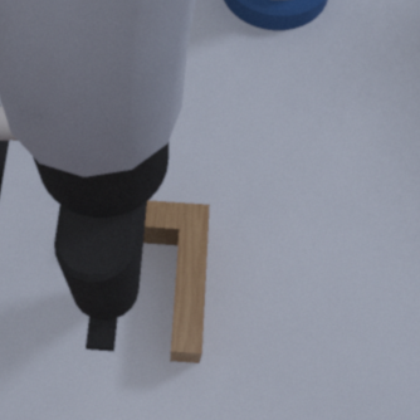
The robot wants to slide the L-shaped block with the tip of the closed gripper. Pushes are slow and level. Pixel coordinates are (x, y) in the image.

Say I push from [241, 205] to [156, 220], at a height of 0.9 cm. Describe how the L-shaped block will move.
It slides, and turns counterclockwise by about 35° (seen from above).
